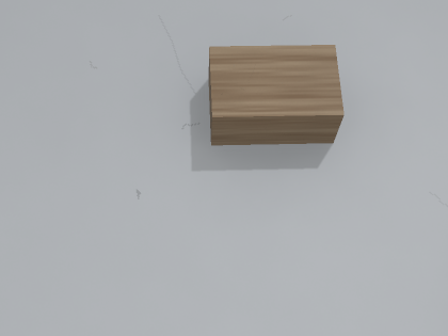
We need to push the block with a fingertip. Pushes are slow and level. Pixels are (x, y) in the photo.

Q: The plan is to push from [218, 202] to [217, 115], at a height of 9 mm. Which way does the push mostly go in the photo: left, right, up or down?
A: up

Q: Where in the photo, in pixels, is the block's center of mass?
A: [272, 95]

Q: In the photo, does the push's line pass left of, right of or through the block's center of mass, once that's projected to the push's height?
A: Left of it

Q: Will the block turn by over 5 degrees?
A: Yes.
